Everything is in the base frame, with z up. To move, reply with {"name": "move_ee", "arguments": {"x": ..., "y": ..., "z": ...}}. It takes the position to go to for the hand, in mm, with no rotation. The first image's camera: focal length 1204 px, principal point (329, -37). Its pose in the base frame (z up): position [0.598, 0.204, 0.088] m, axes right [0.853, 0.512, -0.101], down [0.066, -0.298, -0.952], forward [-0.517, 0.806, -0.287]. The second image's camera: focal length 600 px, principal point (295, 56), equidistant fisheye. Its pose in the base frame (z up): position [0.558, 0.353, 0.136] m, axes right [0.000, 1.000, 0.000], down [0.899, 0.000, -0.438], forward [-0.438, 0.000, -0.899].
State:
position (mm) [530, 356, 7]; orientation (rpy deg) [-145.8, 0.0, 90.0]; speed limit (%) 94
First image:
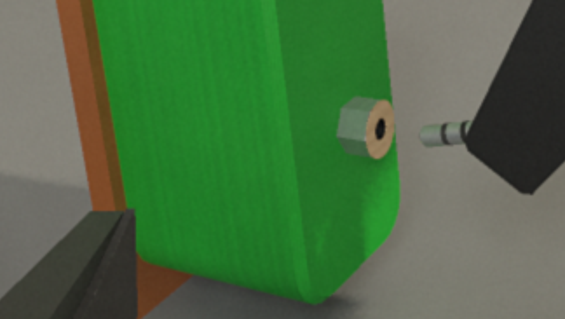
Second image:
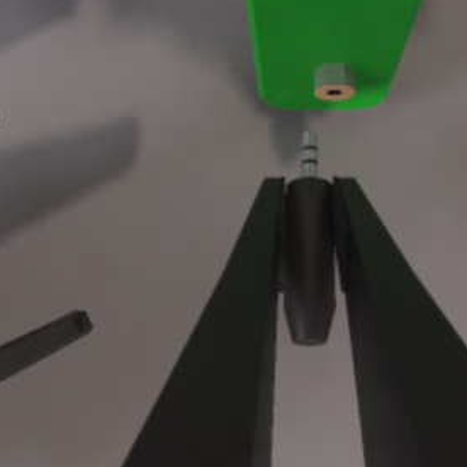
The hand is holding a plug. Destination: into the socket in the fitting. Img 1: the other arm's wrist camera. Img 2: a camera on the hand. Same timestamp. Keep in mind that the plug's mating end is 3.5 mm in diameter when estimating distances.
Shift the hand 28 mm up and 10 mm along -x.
{"name": "move_ee", "arguments": {"x": 520, "y": 356, "z": 35}}

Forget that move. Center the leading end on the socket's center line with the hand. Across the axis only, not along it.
{"name": "move_ee", "arguments": {"x": 530, "y": 362, "z": 4}}
